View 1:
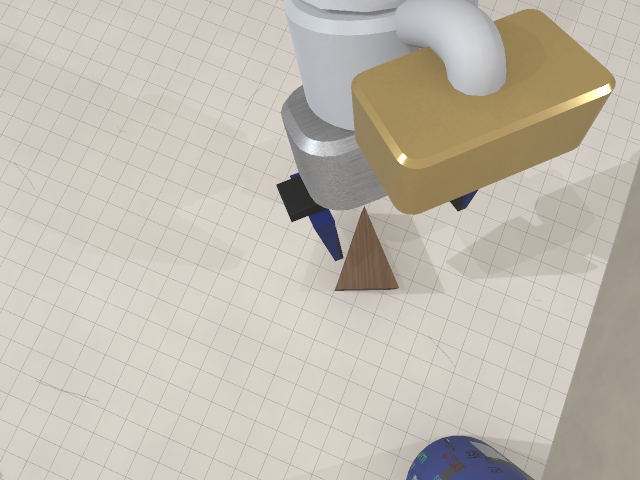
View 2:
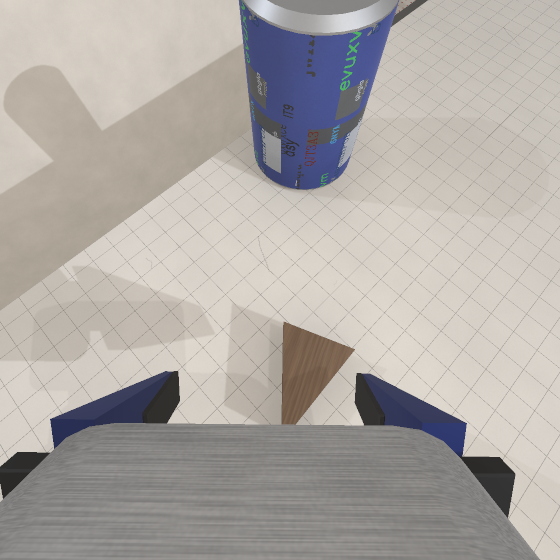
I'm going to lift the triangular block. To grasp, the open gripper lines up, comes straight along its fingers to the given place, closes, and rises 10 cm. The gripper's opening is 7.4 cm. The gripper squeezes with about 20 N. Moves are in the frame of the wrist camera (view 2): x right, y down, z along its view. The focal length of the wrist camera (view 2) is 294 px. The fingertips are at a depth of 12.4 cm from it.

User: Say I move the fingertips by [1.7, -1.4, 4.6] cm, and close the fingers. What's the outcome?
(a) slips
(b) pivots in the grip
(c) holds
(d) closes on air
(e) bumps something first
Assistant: c

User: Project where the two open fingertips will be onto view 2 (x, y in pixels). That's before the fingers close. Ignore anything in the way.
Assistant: [235, 333] and [364, 334]
